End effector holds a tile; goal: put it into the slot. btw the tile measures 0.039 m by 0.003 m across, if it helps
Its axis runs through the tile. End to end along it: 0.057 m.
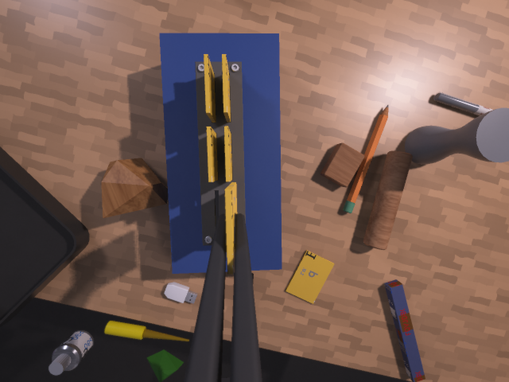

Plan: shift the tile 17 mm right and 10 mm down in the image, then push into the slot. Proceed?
Not yet. That move goes the wrong way. Shift the tile 17 mm left and 10 mm down in the image. Then guide it straight in.
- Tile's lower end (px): (235, 210)
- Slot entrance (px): (217, 213)
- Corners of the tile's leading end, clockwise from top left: (231, 182), (236, 182), (237, 238), (233, 238)
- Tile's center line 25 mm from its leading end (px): (233, 218)
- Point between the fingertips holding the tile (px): (231, 216)
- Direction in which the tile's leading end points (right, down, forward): [-0.03, -0.09, 1.00]
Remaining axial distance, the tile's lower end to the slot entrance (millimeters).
Unclear when looking along the axis: probably 37 to 60 mm. A side view would settle it.
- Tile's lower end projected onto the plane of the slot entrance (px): (236, 201)
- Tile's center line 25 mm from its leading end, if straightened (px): (233, 218)
